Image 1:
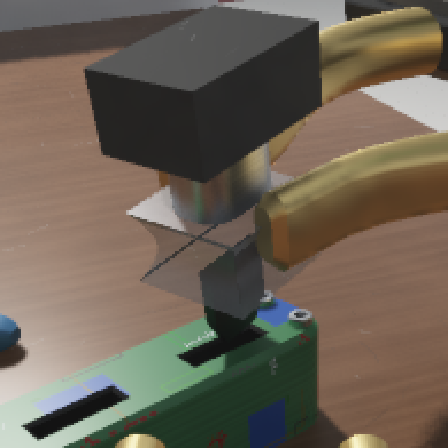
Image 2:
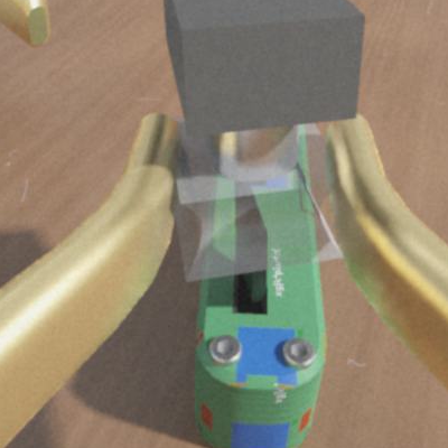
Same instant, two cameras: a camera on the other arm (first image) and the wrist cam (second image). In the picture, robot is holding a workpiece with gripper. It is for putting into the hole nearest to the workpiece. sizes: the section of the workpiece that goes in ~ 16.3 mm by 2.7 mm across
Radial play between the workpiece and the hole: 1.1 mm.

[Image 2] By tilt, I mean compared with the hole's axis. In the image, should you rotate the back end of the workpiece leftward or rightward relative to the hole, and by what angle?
Rightward, 4°
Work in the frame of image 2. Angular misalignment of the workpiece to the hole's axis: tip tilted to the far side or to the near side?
near side
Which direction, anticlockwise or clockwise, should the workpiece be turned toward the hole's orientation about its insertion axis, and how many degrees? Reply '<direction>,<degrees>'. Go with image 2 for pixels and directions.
clockwise,12
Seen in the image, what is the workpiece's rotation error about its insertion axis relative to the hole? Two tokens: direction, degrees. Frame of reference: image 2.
anticlockwise 12
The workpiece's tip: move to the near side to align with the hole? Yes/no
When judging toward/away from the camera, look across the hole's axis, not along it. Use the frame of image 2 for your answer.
no
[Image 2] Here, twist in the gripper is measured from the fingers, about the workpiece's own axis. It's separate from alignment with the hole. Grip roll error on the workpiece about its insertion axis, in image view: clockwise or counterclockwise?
counterclockwise
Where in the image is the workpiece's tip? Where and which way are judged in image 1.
(239, 329)
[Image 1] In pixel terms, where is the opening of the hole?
(223, 344)
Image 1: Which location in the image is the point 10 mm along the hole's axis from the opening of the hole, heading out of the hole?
(220, 302)
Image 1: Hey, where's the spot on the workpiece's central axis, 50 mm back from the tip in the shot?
(210, 97)
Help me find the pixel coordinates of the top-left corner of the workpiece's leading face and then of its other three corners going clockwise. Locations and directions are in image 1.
(221, 340), (250, 316), (256, 318), (227, 342)
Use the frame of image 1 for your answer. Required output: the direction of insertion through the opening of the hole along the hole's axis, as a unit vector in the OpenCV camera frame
[0.04, 0.81, 0.59]
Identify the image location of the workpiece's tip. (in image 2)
(250, 282)
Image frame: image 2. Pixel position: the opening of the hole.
(250, 271)
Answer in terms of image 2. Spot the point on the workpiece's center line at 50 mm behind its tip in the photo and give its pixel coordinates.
(248, 40)
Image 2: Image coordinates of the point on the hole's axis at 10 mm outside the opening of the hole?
(253, 236)
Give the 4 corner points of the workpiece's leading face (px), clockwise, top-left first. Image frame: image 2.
(241, 265), (249, 264), (260, 301), (251, 302)
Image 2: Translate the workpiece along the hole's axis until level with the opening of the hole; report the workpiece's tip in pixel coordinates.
(250, 289)
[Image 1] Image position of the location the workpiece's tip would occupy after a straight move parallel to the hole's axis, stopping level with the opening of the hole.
(239, 337)
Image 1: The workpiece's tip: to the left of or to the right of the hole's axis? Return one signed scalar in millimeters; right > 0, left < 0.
3.6
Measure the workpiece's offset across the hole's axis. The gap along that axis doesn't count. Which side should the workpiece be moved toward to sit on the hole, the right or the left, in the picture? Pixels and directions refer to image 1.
left
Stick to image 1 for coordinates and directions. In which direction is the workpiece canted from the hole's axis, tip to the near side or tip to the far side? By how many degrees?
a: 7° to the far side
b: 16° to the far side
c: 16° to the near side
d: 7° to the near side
a
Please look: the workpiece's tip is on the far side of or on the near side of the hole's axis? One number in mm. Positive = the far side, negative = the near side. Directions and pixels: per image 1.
2.6
